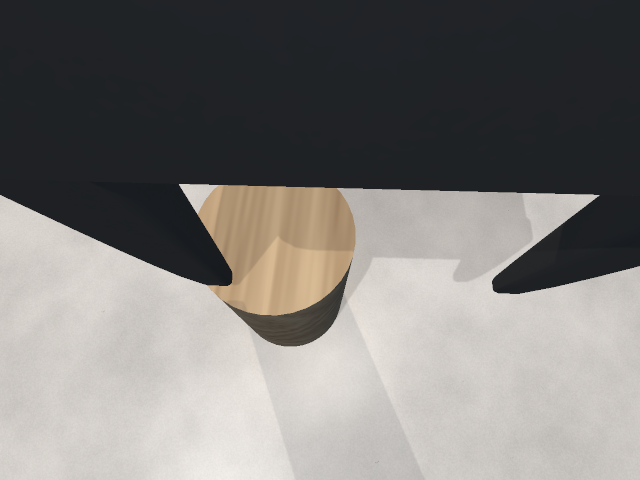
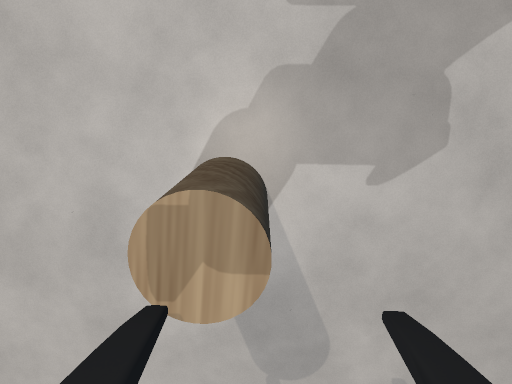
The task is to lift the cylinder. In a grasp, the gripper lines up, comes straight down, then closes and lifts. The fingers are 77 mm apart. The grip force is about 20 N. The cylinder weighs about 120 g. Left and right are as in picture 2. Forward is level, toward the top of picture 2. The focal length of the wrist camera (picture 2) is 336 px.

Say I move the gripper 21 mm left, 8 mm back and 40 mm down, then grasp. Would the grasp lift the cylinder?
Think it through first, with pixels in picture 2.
Open fingertips: (147, 277) and (307, 281)
Their height above the table: 58 mm
Way in: clear.
The fingers overlap it by 34 mm from their tips.
They meet a corner or a slope.
That's too steep for friction to hold.
Answer: No.

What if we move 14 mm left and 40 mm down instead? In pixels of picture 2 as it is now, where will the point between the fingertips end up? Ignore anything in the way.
(242, 264)

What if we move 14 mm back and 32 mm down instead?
(271, 300)

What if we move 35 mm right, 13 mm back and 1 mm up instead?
(371, 348)

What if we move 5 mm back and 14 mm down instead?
(273, 304)

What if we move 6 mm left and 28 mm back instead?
(256, 379)

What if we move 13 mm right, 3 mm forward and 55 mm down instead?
(295, 246)

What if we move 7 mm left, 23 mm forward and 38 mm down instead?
(256, 219)

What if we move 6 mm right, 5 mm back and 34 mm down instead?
(284, 279)
